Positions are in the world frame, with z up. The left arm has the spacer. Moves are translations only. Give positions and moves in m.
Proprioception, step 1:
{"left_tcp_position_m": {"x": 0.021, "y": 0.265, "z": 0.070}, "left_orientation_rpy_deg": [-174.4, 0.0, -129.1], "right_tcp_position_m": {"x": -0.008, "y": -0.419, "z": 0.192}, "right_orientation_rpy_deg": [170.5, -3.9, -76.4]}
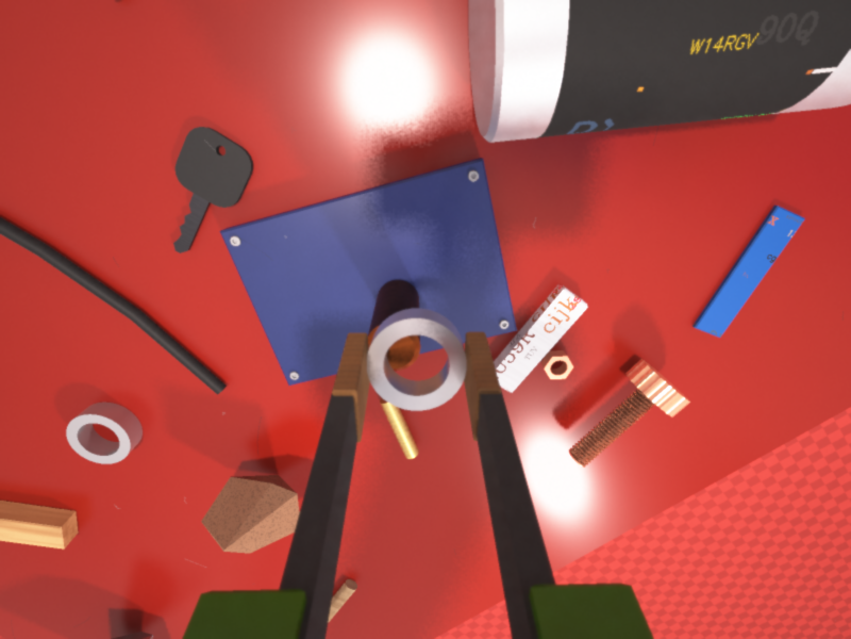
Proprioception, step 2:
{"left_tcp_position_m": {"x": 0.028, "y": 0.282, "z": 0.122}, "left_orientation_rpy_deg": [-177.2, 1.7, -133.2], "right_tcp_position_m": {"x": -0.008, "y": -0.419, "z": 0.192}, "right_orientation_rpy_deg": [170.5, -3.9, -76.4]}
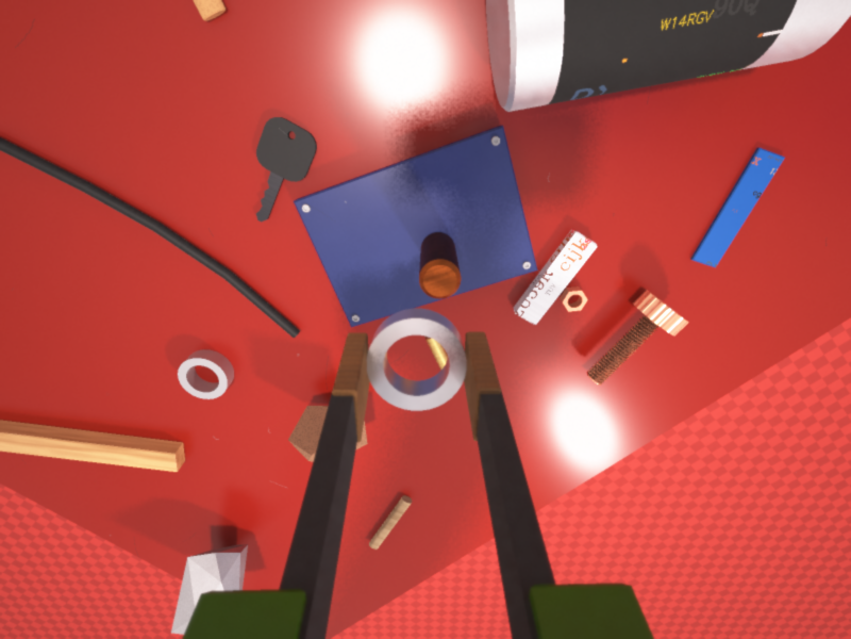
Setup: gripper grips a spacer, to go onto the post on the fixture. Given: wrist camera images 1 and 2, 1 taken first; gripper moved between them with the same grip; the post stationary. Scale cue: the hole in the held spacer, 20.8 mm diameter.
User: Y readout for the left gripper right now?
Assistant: 0.282
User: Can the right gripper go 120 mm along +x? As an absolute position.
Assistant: {"x": 0.112, "y": -0.419, "z": 0.192}
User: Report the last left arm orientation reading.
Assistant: [-177.2, 1.7, -133.2]
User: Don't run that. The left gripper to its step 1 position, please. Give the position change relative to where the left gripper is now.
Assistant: {"x": -0.007, "y": -0.017, "z": -0.052}
